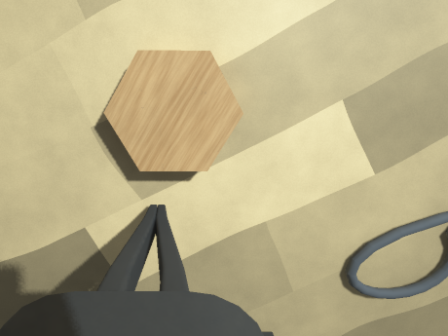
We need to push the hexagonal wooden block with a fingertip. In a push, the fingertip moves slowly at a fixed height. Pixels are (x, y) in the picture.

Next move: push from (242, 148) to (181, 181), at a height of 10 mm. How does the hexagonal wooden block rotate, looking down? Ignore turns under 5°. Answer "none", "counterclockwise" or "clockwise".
clockwise
